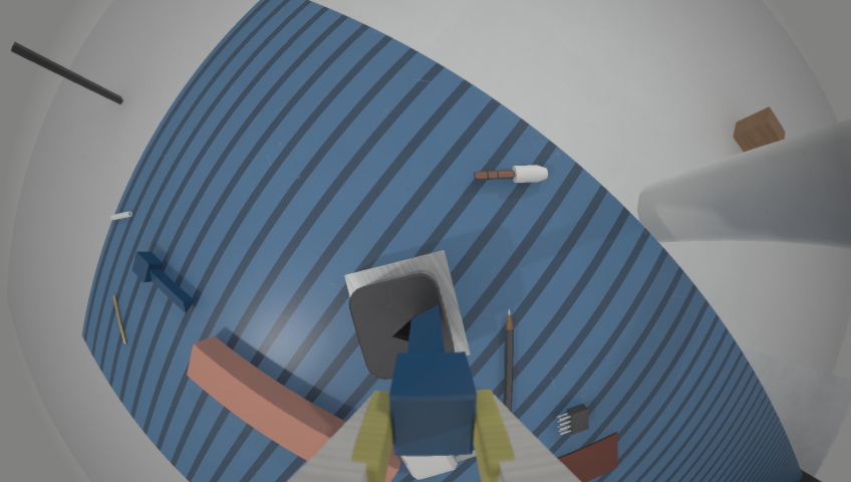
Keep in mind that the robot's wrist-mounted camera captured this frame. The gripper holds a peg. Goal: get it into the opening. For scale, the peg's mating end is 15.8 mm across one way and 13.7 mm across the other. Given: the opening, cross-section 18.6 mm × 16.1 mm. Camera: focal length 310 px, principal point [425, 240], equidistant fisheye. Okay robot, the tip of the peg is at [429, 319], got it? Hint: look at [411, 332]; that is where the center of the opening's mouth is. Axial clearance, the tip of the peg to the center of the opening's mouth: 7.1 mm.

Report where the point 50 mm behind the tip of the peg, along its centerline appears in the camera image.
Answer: [431, 366]
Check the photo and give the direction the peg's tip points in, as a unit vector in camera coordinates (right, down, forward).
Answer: [0.00, -0.10, 1.00]
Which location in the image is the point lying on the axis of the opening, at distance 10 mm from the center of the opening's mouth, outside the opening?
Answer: [409, 337]
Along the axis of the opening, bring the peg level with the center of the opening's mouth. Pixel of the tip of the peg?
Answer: [429, 316]
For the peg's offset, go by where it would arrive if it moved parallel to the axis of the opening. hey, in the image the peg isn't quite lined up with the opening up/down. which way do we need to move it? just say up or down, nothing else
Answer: down
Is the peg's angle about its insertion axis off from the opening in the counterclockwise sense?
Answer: No.
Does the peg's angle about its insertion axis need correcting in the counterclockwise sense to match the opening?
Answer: Yes.
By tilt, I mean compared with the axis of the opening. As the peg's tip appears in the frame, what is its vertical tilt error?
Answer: Tip tilted up
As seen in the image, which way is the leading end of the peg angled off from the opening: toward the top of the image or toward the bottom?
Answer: top
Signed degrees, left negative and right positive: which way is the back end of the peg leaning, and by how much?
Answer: +1.9°
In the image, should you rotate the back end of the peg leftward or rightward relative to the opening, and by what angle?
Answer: Leftward, 1.9°
